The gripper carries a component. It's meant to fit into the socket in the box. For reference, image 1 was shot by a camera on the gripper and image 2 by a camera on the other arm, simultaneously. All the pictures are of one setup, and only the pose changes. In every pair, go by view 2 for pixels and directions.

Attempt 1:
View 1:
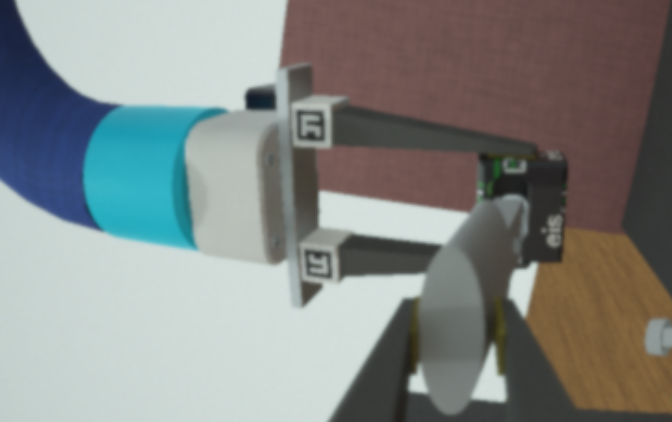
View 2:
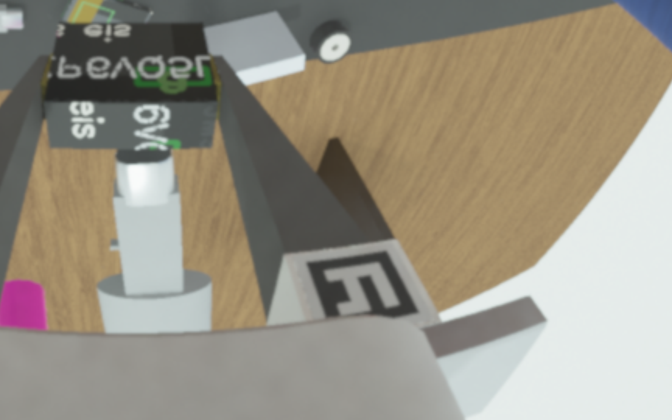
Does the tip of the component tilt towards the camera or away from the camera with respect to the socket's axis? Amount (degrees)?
12 degrees away
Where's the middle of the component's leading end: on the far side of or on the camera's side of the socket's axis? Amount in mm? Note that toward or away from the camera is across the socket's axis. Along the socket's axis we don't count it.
0.2 mm to the camera's side
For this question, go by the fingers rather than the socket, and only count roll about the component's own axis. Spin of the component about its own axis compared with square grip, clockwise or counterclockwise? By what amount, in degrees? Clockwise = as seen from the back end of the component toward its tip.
0 degrees
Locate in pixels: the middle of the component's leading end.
(143, 153)
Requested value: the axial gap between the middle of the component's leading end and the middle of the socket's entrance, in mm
12.6

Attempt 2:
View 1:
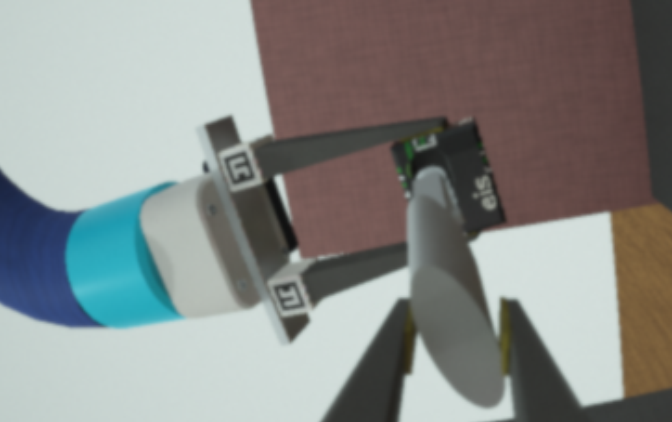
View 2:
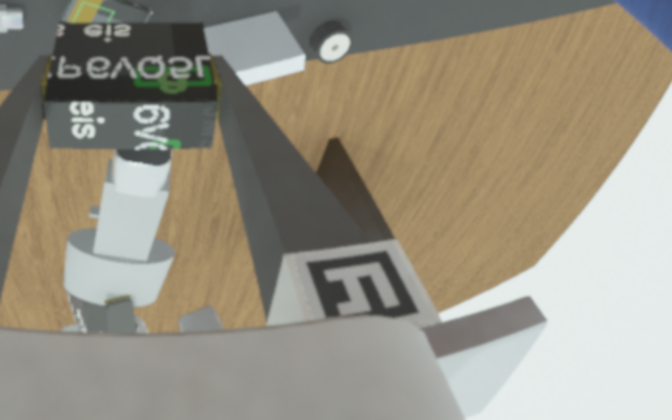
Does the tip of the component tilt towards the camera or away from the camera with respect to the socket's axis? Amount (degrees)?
3 degrees towards
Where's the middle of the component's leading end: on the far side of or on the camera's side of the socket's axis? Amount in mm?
1.0 mm to the far side
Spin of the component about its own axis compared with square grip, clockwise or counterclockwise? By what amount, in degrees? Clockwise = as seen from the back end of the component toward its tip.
23 degrees counterclockwise
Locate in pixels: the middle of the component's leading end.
(143, 150)
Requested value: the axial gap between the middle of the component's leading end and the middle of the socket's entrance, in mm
12.7

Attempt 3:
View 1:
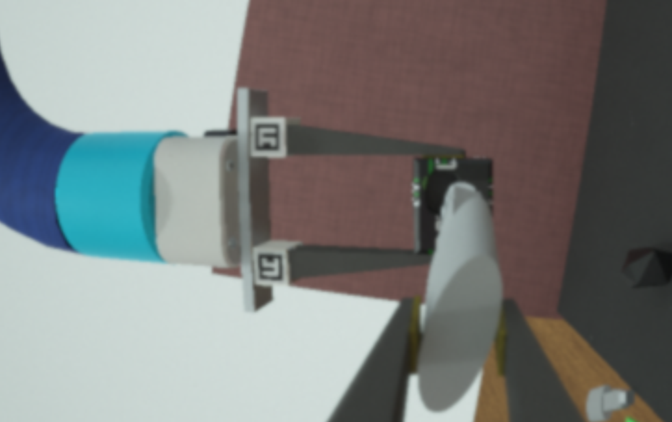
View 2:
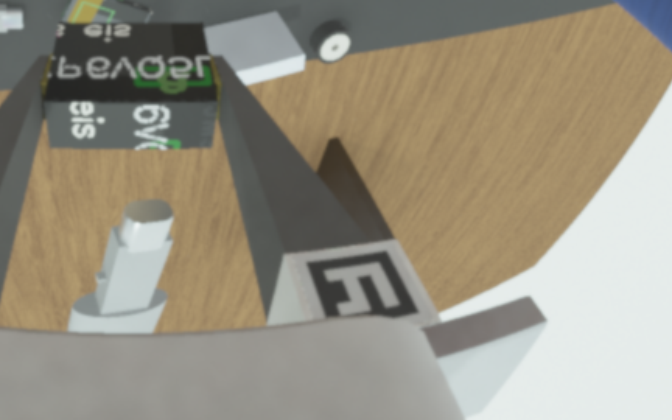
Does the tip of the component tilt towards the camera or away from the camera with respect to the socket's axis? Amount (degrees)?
6 degrees away
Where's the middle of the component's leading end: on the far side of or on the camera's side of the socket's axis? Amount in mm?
2.4 mm to the far side
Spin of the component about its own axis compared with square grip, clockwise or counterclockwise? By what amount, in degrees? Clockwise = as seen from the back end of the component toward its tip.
16 degrees clockwise
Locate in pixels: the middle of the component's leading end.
(149, 211)
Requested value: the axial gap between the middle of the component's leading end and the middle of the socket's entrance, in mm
43.3

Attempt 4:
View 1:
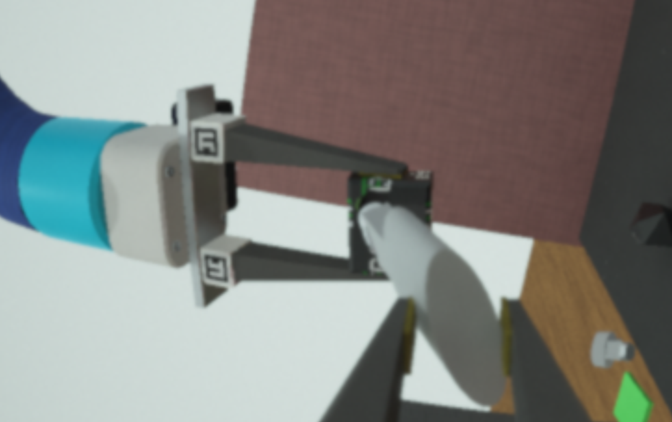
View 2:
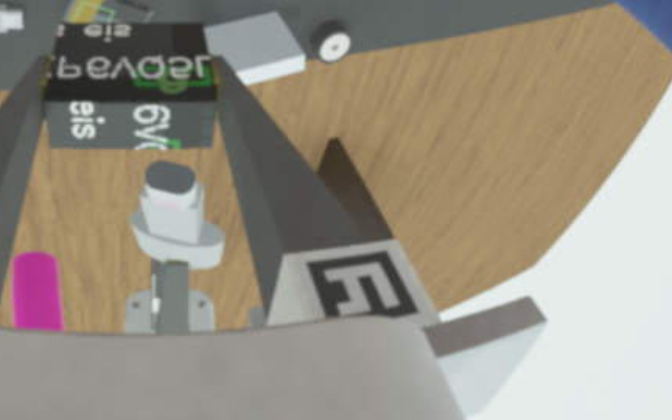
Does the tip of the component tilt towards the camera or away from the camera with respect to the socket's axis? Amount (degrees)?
19 degrees towards
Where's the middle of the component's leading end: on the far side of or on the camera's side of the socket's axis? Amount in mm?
3.7 mm to the far side
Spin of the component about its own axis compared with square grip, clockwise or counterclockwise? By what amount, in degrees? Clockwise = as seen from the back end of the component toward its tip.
18 degrees counterclockwise
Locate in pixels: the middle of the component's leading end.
(170, 177)
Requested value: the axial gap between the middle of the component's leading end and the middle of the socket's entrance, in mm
27.3
